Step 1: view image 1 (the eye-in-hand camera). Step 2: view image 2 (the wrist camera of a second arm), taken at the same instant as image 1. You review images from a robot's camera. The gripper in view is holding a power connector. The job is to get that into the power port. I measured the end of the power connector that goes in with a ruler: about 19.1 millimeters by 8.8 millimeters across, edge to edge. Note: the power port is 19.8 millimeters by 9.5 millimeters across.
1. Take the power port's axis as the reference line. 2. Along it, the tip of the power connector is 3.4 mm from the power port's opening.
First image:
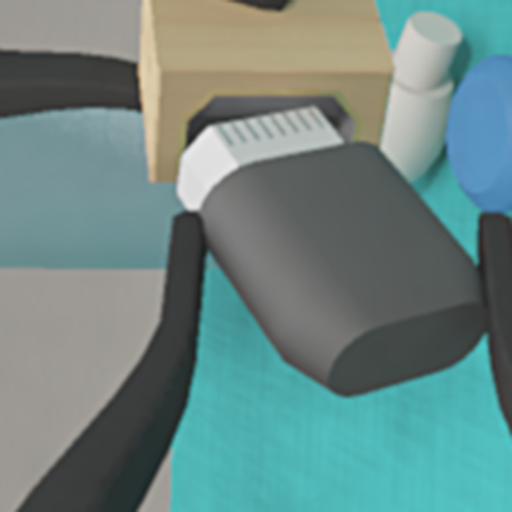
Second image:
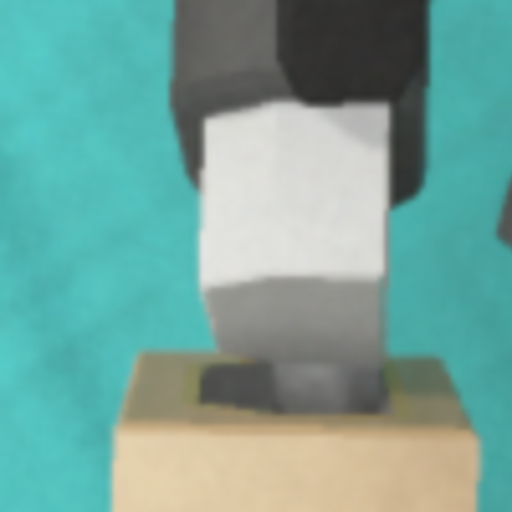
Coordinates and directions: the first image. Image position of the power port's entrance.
[271, 128]
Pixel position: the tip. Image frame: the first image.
[256, 146]
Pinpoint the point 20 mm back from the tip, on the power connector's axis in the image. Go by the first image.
[341, 258]
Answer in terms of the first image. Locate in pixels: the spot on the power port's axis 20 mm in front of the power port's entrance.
[293, 242]
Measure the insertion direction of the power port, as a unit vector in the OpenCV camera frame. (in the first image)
[-0.14, -0.66, 0.74]
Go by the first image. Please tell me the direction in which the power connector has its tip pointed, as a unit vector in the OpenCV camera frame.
[-0.47, -0.63, 0.62]
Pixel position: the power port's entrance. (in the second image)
[293, 386]
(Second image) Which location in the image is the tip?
[295, 324]
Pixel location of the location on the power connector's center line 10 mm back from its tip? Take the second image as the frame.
[302, 129]
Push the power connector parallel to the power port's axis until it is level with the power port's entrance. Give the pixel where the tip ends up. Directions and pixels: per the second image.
[294, 391]
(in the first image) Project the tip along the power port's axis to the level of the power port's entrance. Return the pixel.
[253, 128]
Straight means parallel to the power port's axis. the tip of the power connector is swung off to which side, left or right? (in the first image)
left
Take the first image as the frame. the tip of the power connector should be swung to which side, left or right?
right
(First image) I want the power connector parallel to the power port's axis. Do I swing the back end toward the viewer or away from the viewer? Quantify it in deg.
6° toward
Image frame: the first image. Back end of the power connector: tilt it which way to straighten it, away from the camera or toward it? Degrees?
Toward the camera, 6°
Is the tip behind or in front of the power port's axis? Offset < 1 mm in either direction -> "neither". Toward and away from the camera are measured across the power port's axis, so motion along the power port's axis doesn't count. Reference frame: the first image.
neither
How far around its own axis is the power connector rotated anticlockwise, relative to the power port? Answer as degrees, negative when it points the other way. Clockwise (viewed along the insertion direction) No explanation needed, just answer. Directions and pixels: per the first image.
-3
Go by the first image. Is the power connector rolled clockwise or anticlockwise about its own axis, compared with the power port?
clockwise
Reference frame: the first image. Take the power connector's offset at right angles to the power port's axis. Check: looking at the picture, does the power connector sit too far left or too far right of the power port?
Too far left
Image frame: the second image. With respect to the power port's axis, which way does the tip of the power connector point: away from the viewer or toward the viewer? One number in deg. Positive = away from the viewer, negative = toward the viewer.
-20
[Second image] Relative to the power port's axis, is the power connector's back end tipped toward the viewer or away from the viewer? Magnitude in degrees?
20° away
